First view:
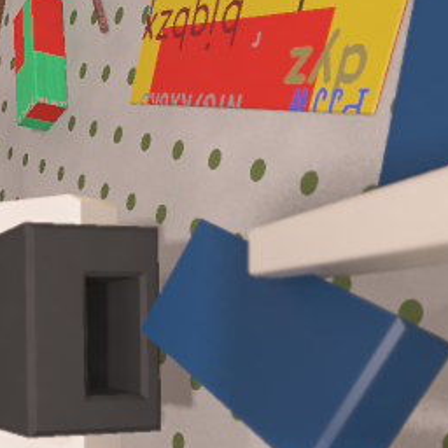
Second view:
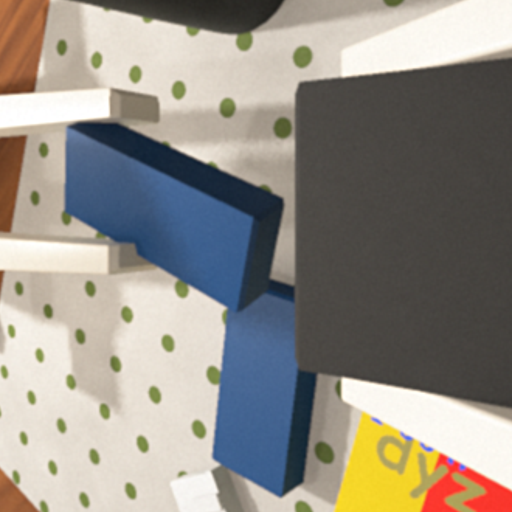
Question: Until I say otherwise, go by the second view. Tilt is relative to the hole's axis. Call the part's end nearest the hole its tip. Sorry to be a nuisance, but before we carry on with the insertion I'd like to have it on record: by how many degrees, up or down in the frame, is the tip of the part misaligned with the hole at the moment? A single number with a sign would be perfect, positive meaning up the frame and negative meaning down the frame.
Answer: -22°
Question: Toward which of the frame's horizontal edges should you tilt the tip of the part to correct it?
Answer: Toward the top edge
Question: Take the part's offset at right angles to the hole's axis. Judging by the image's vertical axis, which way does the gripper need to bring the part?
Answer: Up
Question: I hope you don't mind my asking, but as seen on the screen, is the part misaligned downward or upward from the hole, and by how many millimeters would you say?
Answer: Downward, 9.1 mm
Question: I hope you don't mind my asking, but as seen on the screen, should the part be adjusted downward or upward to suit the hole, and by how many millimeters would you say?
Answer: Upward, 9.1 mm
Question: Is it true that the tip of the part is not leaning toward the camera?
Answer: Yes
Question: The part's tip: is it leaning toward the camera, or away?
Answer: away
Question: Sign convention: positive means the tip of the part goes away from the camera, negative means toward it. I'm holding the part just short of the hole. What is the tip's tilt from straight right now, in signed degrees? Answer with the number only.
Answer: 5
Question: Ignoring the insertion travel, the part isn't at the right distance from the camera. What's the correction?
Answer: Bring it closer to the camera.
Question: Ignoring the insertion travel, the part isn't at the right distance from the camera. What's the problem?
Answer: It's too far from the camera.
